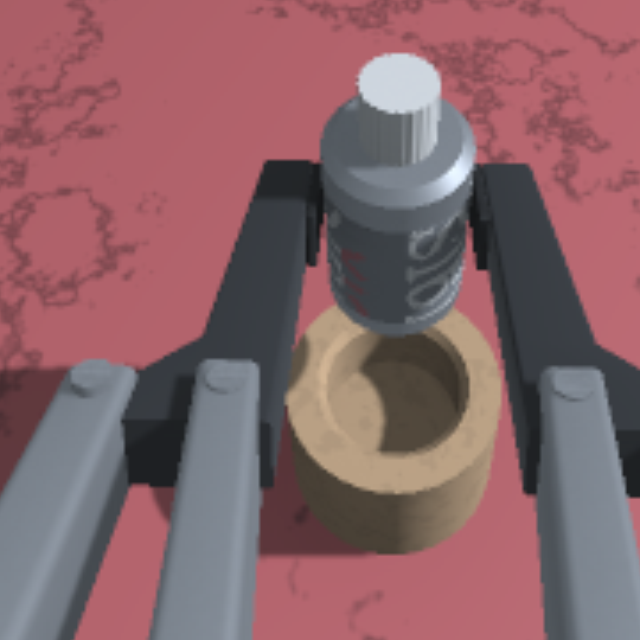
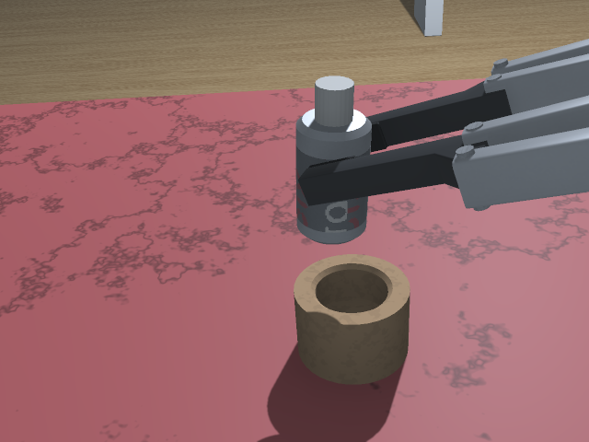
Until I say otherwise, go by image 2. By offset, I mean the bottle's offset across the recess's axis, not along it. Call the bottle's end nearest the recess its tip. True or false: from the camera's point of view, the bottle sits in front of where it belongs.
False

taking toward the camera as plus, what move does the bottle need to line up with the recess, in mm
+2.2 mm

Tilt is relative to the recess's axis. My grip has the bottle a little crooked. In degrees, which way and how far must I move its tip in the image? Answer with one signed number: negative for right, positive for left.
-3°

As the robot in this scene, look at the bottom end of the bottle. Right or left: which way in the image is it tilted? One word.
left

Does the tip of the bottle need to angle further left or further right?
Further right

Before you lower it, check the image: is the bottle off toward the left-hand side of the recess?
Yes

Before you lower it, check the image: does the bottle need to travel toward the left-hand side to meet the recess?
No
